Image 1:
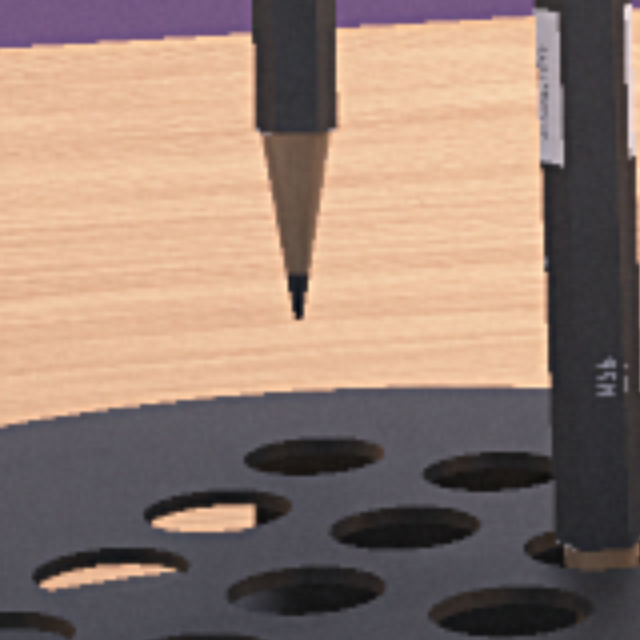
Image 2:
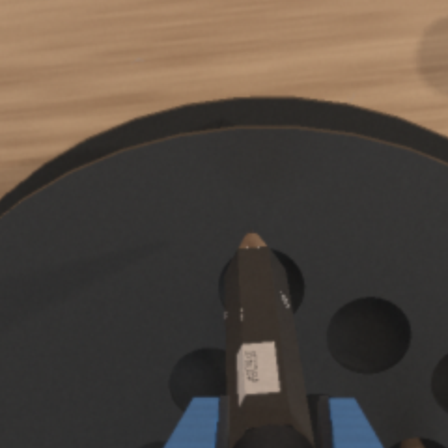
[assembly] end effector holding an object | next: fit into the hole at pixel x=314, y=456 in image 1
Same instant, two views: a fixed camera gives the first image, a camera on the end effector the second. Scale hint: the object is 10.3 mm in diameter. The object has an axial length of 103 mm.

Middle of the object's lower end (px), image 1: [298, 319]
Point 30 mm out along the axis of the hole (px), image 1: [299, 215]
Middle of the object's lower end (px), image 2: [251, 231]
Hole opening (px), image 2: [261, 288]
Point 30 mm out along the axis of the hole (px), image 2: [259, 352]
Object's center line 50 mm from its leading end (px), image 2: [260, 328]
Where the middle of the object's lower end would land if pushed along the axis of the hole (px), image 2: [252, 208]
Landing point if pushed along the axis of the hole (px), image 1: [304, 421]

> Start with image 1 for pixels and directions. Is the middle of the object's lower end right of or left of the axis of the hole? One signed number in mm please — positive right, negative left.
-0.9

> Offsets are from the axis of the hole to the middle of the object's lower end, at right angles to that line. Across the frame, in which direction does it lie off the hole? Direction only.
left

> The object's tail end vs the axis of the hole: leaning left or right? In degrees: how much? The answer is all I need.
Right, 3°

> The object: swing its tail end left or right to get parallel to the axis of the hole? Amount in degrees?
Left, 3°

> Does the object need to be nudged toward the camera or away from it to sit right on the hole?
Toward it

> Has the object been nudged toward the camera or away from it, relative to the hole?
Away from it

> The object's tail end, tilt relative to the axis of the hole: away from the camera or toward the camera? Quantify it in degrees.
Away, 3°

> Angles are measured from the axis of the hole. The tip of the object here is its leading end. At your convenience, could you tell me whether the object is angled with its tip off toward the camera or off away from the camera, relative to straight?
Toward

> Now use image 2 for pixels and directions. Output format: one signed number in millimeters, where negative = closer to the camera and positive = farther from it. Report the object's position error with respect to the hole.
-16.8

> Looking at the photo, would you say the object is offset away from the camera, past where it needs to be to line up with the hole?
No

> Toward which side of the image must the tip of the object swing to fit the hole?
Right
